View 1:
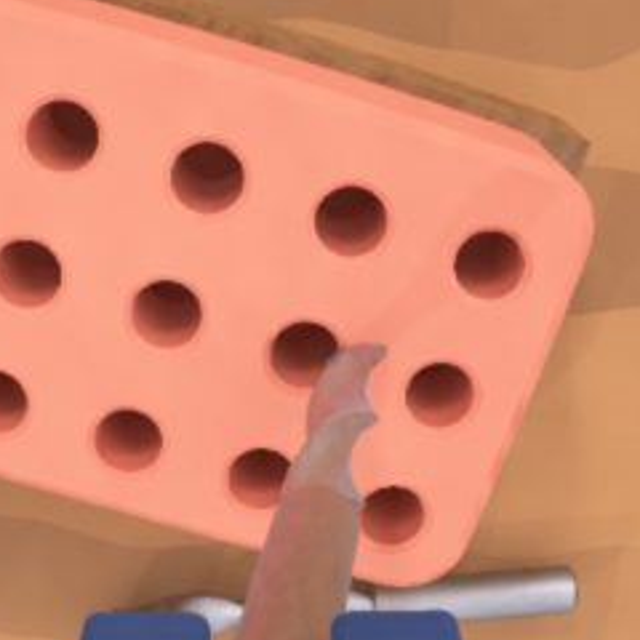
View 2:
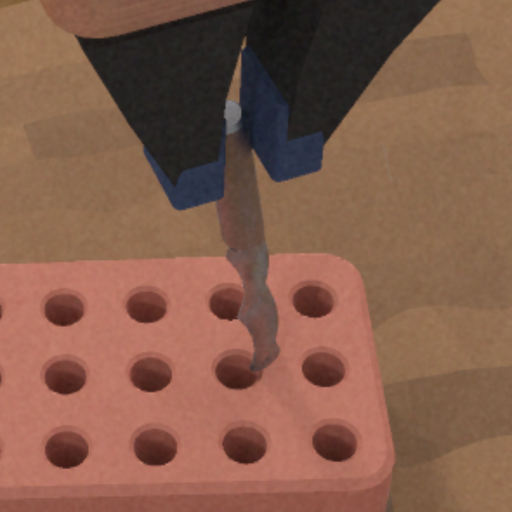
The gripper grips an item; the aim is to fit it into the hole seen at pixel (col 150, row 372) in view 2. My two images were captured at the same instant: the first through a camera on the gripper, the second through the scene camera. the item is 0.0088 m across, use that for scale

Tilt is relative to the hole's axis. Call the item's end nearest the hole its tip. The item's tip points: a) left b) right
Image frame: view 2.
b
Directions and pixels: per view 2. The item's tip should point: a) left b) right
a
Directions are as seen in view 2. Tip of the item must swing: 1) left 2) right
1
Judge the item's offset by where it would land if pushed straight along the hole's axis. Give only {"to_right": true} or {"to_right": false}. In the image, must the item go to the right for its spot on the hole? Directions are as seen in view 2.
{"to_right": false}
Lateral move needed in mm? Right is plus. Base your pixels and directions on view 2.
-25.1 mm
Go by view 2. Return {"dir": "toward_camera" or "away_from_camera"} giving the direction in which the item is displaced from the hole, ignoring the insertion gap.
{"dir": "away_from_camera"}
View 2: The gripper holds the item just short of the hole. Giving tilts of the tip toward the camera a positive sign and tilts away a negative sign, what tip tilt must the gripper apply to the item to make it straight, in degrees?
+3°
